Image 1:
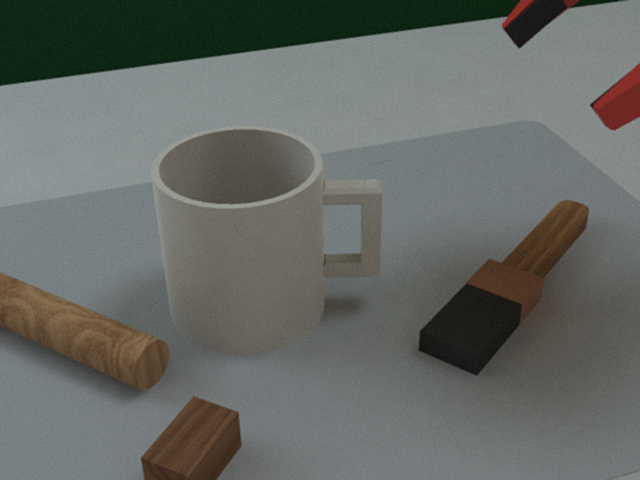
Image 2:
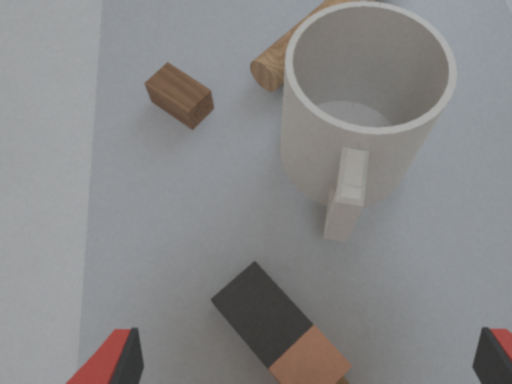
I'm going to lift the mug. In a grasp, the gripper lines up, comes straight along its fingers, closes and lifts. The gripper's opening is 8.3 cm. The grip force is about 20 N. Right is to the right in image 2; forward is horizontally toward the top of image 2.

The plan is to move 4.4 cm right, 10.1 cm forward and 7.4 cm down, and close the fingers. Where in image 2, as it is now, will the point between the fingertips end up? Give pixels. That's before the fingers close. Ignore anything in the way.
[374, 147]

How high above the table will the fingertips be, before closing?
5.5 cm

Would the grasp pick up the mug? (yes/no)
yes
